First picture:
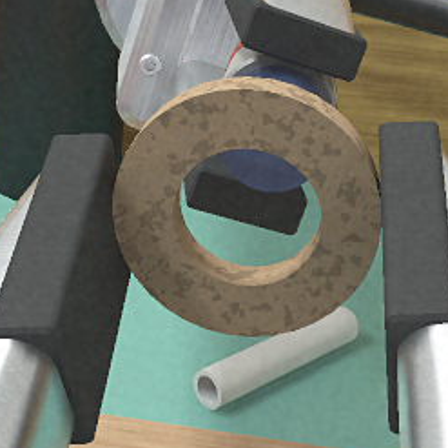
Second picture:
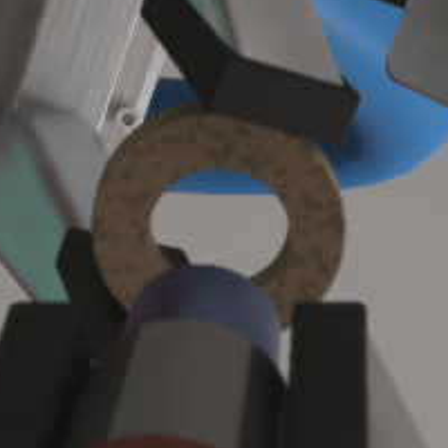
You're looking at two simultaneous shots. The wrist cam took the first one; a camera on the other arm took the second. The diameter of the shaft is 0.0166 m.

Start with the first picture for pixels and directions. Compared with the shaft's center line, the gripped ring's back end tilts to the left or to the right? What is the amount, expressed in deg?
2 deg left
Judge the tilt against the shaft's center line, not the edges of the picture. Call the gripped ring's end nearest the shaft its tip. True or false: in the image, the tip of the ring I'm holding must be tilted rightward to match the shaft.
False
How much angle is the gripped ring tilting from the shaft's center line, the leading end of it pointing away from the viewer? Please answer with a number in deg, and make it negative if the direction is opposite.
-5
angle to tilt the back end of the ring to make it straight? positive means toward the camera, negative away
+5°
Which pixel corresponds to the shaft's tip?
(272, 139)
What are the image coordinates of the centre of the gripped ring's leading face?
(251, 201)
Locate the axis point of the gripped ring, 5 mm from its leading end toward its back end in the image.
(247, 218)
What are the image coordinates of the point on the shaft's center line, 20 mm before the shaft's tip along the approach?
(267, 179)
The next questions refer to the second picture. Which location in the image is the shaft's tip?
(204, 333)
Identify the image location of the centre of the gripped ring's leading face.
(219, 236)
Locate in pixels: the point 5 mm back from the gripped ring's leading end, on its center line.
(220, 221)
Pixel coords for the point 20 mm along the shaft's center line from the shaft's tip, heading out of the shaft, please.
(221, 254)
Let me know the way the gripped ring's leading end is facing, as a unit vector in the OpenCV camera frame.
[0.09, 0.51, -0.86]
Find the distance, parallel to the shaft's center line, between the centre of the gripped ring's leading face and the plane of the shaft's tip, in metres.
0.0281 m
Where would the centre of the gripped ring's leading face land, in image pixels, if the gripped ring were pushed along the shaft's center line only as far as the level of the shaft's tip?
(196, 344)
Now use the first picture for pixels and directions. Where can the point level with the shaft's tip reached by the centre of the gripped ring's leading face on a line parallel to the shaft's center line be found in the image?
(262, 142)
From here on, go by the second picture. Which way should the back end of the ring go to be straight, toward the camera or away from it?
Toward the camera, by 2°.
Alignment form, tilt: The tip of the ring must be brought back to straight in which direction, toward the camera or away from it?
The tip must be brought back 2° away from the camera.
